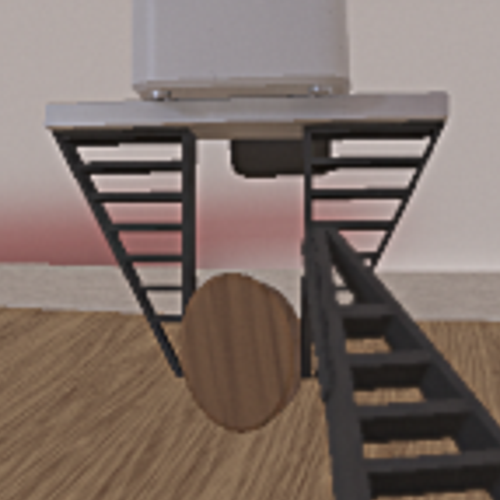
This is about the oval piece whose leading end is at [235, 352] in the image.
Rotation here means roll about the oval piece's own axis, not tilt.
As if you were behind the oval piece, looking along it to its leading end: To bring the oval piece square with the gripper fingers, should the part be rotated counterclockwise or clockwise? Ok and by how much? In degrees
counterclockwise, 9 degrees
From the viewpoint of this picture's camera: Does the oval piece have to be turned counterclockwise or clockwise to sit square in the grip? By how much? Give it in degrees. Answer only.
clockwise, 9 degrees
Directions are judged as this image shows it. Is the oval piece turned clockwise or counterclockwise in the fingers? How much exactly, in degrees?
counterclockwise, 9 degrees
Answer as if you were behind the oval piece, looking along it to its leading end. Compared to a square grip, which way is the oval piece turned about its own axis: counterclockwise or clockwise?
clockwise
